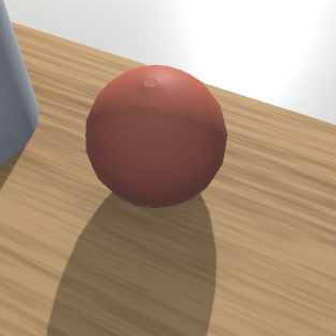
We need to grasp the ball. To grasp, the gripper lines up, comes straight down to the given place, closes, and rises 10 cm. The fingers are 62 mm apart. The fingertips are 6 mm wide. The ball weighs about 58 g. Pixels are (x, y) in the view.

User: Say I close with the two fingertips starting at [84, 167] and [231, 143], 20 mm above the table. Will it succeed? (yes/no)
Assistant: yes
